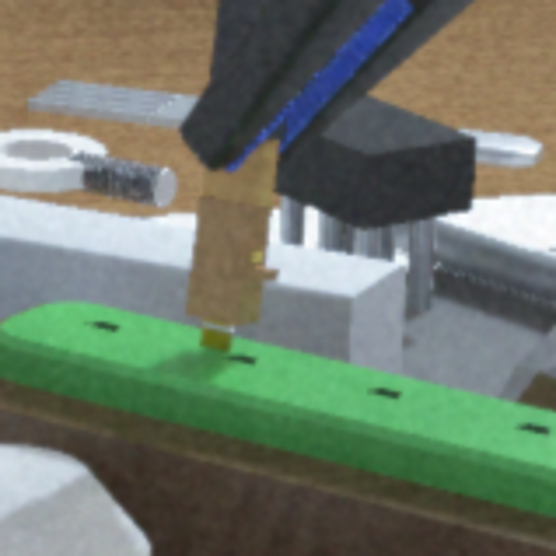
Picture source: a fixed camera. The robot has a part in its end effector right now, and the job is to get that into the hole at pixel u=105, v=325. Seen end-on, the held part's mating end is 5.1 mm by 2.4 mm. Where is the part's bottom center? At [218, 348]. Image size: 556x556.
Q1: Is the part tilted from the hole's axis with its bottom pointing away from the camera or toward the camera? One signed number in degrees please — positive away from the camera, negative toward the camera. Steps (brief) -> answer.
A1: If it were straight, the part would be seen about 72° from end-on
It's seen about 81° from end-on
Its back end leans 81 - 72 = 9° away from the camera, so its bottom points toward the camera
So: -9
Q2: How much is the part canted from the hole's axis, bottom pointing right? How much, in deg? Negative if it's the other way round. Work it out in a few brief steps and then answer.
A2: Bottom at [218, 348]
20 mm back along its center line: [234, 217]
If it were straight, that would be at [222, 221]
The difference has a component of 12.1 px right
At about 6.7 px/mm, that's 12.1 / 6.7 = 1.8 mm
Its back end leans asin(1.8 / 20) = 5° that way, so its bottom points left
So: -5
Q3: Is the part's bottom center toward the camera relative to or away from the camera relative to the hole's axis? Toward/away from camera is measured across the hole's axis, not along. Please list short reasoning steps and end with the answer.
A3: Bottom at [218, 348], hole at [105, 325]
Gap along the axis ≈ 0.4 mm
Pushed straight in, it lands at [218, 351]
Its miss has a component of 22.0 px toward the camera
Scale that way ≈ 2.05 px/mm
Offset = 22.0 / 2.05 = 10.7 mm
So: Toward
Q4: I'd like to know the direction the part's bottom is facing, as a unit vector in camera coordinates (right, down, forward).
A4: [-0.12, 0.98, 0.16]
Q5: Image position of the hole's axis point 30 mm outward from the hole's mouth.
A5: [109, 136]
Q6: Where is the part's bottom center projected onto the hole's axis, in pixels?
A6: [105, 323]
